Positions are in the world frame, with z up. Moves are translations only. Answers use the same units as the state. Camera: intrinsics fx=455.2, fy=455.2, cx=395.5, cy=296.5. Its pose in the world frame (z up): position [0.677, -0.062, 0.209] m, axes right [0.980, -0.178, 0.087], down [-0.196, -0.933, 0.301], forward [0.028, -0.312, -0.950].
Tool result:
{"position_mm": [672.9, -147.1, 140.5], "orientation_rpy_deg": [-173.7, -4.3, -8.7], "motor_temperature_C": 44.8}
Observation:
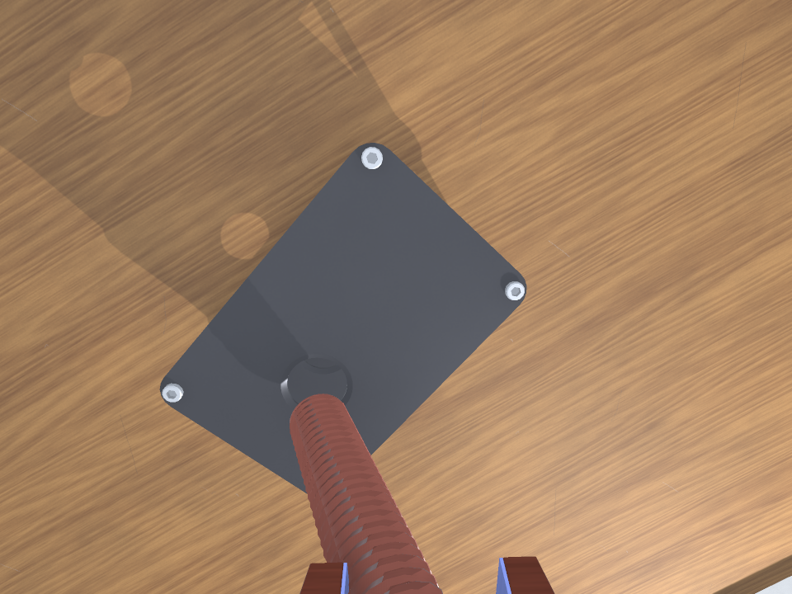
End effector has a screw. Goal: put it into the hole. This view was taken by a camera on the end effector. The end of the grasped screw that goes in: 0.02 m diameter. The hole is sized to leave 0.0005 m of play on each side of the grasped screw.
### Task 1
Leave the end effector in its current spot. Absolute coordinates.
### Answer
[672.9, -147.1, 140.5]
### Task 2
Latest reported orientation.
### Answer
[-173.7, -4.3, -8.7]
